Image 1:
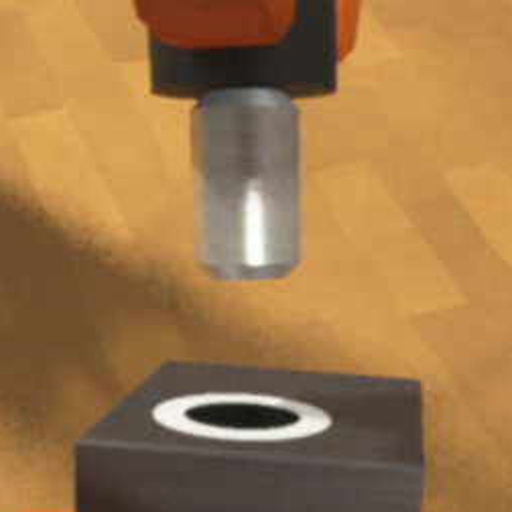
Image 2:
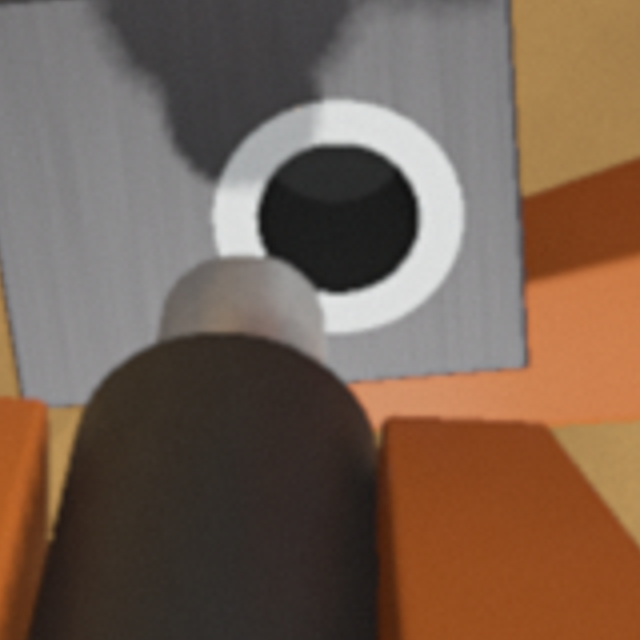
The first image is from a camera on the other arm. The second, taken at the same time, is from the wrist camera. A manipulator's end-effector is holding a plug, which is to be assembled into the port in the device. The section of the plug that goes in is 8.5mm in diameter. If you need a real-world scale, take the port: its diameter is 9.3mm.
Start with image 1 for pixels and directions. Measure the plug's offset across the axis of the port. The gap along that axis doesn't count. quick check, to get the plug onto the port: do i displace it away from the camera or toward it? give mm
toward the camera, 5.1 mm
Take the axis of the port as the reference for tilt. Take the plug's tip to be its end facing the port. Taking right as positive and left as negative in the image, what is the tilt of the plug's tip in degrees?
4°
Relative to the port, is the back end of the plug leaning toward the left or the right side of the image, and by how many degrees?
Toward the left side, 4 degrees
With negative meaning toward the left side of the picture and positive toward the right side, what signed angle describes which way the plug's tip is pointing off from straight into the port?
+4°
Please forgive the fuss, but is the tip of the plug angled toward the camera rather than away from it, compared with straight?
Yes
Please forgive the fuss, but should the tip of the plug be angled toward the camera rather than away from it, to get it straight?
No
